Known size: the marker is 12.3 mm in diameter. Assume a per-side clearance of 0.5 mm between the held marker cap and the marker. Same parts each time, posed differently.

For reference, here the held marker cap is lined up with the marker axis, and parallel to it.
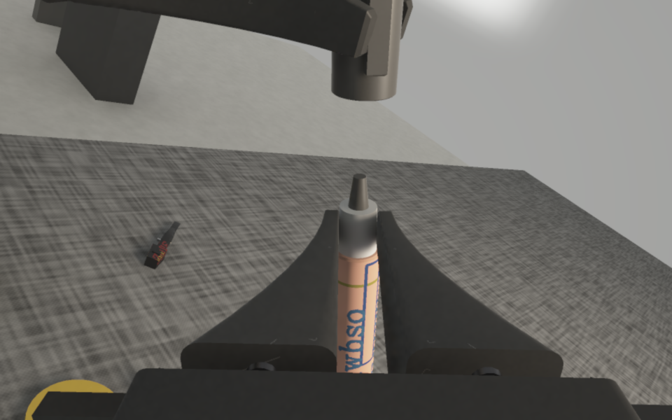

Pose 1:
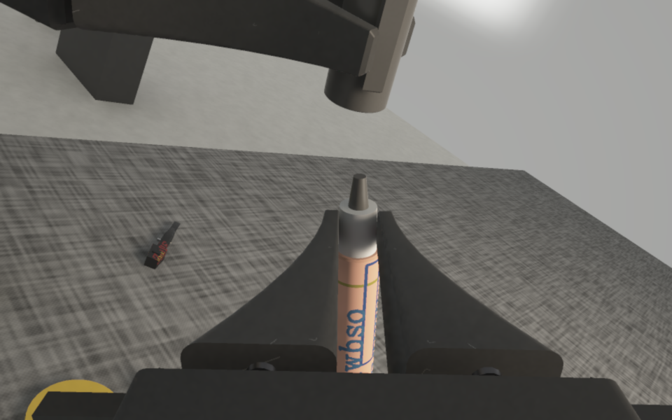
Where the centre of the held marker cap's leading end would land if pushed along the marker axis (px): [352, 174]
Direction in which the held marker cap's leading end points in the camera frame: [-0.22, 0.79, 0.57]
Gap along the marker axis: 22.1 mm

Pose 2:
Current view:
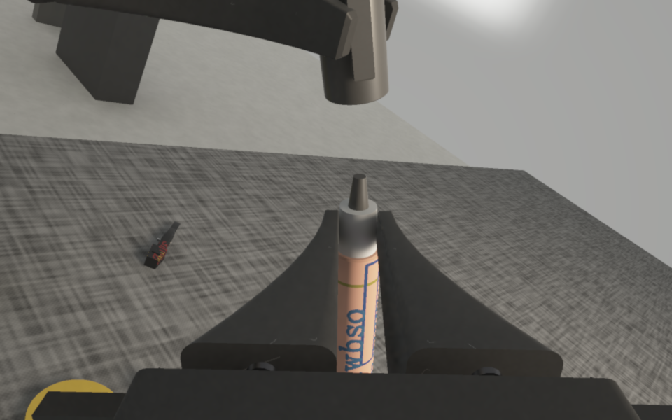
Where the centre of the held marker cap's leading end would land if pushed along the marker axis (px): [353, 174]
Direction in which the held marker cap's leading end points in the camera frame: [0.11, 0.83, 0.55]
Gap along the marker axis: 23.7 mm

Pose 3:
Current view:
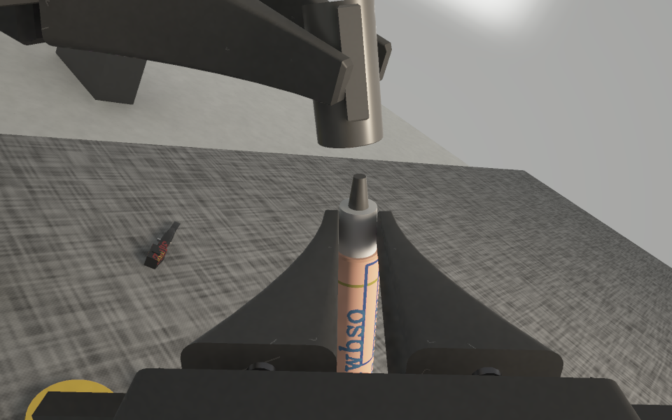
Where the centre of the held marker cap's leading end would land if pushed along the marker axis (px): [348, 188]
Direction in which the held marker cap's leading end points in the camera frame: [0.10, 0.93, 0.36]
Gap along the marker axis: 13.9 mm

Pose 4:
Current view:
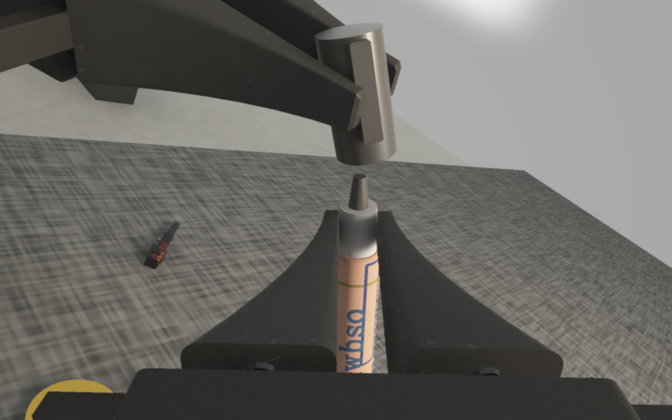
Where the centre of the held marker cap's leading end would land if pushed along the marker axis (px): [365, 175]
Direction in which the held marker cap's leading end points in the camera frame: [0.16, 0.86, 0.48]
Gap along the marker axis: 6.9 mm

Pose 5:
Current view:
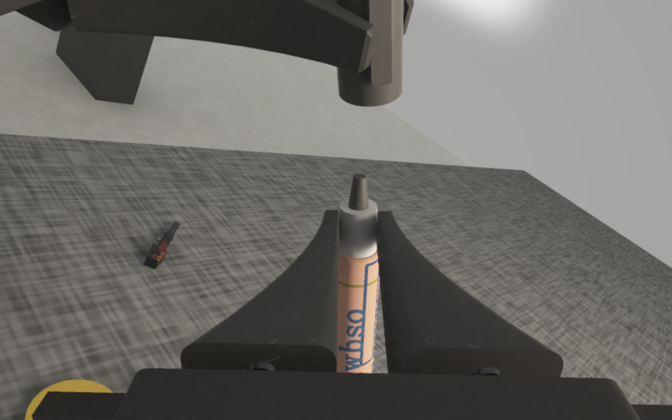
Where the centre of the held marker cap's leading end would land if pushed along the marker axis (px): [366, 171]
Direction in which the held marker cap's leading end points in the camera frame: [0.07, 0.77, 0.63]
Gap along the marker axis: 23.3 mm

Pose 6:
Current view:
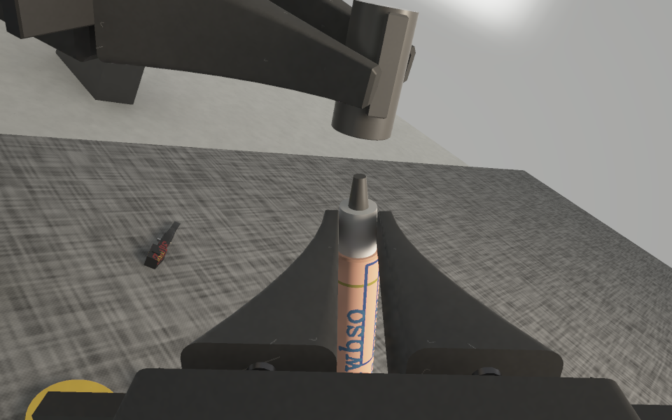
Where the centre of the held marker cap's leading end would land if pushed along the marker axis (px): [359, 169]
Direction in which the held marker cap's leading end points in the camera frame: [-0.18, 0.90, 0.40]
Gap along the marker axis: 12.0 mm

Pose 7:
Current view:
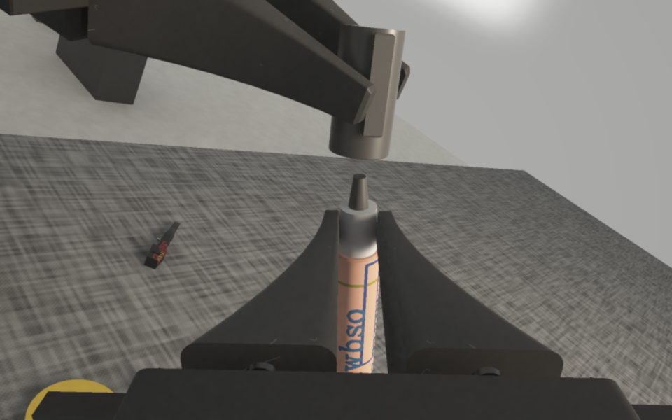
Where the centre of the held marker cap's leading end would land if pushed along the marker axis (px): [357, 173]
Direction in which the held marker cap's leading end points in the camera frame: [-0.10, 0.93, 0.35]
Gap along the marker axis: 6.7 mm
